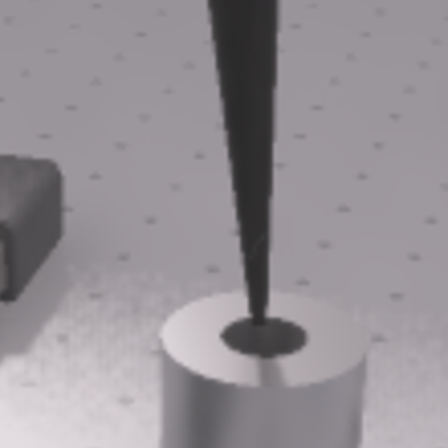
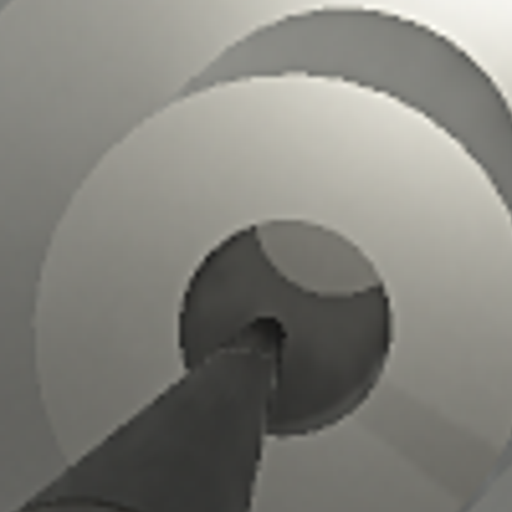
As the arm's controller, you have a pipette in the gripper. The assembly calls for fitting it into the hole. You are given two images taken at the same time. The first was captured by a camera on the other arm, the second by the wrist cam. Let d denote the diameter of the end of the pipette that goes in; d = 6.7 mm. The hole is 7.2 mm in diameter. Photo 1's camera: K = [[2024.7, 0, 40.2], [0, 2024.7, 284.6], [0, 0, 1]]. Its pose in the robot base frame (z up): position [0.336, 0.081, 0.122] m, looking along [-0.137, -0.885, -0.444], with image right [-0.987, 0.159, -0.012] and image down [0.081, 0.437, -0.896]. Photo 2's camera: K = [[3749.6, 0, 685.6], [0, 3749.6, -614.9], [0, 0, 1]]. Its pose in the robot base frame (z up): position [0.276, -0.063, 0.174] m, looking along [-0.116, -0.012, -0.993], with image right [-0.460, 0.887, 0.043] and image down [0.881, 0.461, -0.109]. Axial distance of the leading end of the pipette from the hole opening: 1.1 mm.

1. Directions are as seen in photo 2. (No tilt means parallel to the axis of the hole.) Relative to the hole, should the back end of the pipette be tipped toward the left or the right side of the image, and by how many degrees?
Toward the right side, 3.1 degrees
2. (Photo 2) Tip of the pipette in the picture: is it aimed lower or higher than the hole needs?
higher
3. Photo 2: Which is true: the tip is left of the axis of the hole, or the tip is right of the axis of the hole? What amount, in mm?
left, 0.6 mm
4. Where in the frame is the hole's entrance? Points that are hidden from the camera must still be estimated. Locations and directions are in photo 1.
(264, 336)
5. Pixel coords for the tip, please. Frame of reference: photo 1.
(259, 323)
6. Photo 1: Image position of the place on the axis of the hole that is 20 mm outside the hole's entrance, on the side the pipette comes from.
(273, 109)
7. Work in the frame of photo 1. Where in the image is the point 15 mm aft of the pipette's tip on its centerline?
(250, 153)
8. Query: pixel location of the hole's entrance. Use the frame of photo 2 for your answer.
(285, 328)
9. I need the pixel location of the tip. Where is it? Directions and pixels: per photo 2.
(265, 336)
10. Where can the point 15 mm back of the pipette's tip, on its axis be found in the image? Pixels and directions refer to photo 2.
(202, 438)
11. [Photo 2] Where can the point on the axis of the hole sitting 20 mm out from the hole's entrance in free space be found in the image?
(241, 427)
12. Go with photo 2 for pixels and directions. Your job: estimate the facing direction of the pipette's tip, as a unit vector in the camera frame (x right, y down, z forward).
[0.01, 0.05, 1.00]
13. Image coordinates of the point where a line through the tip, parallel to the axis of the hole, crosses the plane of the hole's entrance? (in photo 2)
(267, 331)
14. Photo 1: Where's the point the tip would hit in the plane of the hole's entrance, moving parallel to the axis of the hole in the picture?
(258, 334)
